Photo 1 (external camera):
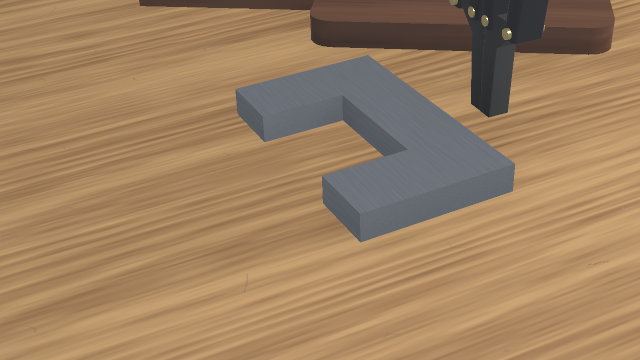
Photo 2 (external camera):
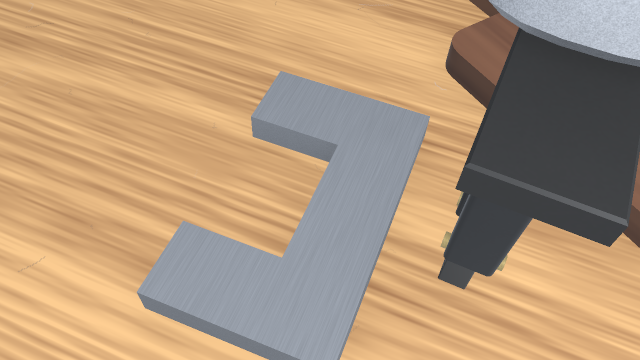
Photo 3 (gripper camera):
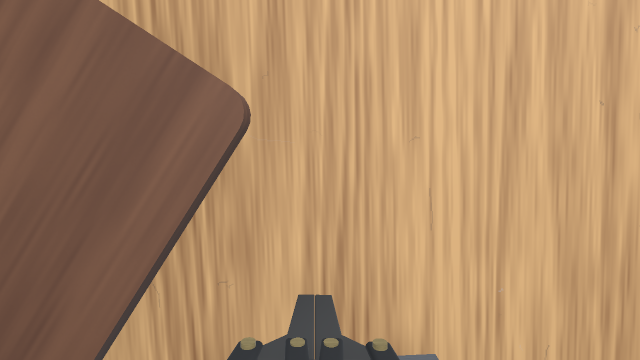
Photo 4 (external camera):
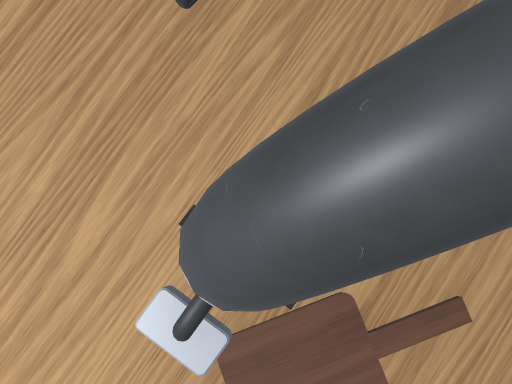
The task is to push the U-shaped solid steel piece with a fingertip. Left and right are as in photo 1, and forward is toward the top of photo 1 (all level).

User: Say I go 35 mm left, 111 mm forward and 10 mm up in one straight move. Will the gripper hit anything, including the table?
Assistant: Yes.
